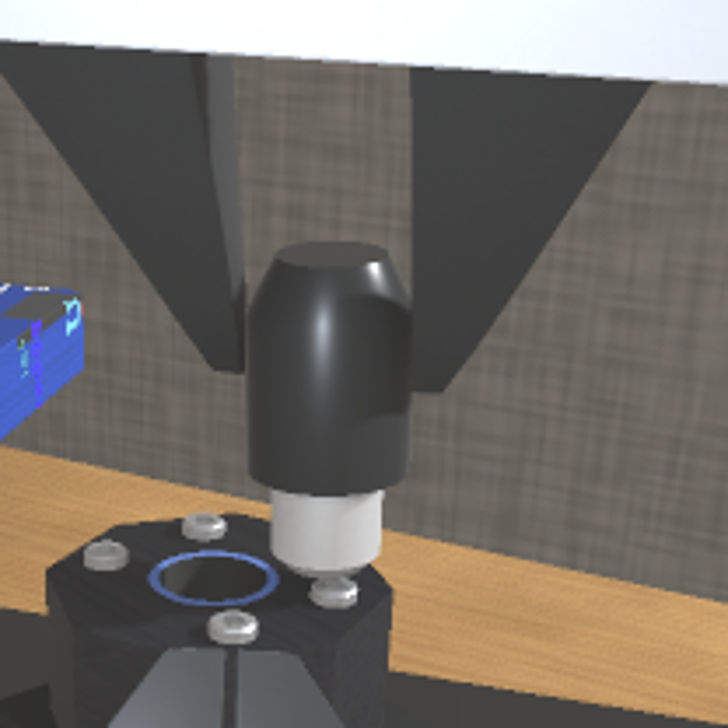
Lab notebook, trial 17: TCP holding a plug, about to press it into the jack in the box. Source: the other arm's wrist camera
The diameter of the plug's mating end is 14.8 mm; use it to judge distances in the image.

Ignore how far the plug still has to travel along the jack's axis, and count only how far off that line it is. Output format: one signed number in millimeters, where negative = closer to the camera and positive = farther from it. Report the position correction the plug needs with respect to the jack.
1.8
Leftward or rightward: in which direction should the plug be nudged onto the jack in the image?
Leftward
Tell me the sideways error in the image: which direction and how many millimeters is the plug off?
Right, 15.4 mm
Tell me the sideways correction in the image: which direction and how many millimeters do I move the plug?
Left, 15.4 mm
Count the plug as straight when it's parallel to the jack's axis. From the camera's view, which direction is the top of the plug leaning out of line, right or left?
Left
